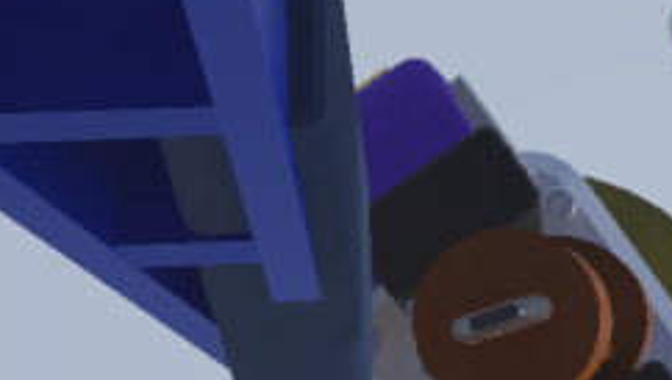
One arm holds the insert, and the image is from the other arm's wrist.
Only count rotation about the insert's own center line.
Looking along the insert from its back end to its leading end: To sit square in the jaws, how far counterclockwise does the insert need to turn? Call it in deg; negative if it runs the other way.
-18

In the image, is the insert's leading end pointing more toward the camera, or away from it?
toward

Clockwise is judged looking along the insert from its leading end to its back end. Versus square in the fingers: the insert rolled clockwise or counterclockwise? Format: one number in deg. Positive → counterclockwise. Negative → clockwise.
-18

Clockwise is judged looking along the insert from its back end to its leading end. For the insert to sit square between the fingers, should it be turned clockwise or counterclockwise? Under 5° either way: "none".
clockwise
